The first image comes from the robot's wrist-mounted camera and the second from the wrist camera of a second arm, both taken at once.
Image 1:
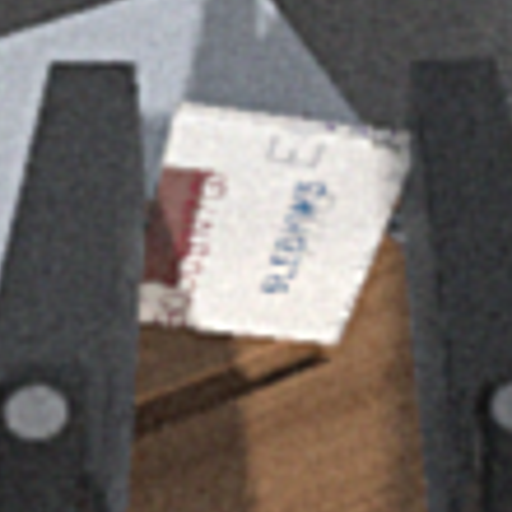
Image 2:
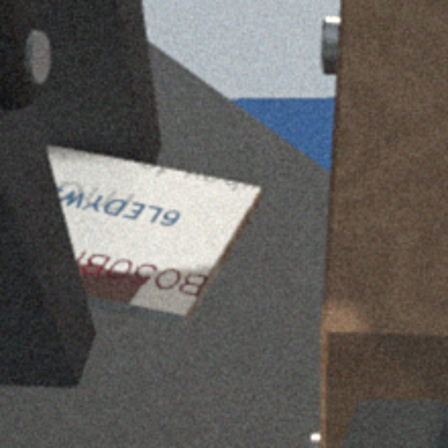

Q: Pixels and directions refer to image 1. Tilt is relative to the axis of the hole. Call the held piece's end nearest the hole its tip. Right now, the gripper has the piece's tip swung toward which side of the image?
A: Left
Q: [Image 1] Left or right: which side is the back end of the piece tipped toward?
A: Right
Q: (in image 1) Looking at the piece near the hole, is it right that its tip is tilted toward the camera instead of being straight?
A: Yes
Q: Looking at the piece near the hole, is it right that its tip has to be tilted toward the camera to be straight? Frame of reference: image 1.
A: No
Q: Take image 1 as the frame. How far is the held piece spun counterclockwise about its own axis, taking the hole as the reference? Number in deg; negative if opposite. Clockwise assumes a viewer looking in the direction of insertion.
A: -24
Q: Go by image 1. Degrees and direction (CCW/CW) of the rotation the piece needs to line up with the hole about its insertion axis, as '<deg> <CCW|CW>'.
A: 24 CCW
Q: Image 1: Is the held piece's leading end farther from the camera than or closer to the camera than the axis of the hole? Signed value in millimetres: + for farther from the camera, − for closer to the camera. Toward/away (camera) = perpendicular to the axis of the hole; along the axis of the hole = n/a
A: -2
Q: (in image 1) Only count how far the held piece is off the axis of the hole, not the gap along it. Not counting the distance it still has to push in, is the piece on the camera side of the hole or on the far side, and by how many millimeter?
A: On the camera side, 2 mm.
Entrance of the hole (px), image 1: (224, 383)
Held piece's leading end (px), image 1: (231, 325)
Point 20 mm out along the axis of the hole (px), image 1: (214, 283)
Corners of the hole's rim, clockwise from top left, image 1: (115, 409), (314, 331), (330, 357), (129, 437)
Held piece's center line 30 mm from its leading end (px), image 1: (292, 139)
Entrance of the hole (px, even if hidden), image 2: (340, 275)
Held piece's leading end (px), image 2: (226, 252)
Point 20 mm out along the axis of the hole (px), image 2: (176, 267)
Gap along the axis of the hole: 14 mm
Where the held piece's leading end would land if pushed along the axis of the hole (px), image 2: (341, 258)
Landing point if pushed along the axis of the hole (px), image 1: (237, 393)
